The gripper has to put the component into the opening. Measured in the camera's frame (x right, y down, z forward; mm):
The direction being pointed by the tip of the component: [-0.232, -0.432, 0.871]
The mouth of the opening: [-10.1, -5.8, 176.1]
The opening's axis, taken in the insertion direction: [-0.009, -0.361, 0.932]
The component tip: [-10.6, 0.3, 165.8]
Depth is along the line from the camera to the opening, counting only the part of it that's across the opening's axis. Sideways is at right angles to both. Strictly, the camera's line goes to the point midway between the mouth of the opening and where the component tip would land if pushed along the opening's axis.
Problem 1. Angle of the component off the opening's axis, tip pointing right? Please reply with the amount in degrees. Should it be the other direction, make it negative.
-14
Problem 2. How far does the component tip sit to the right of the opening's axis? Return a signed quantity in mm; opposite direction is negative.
0
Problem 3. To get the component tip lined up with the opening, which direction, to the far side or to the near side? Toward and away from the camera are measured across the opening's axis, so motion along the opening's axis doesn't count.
Near side
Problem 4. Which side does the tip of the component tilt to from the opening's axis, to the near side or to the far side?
Near side
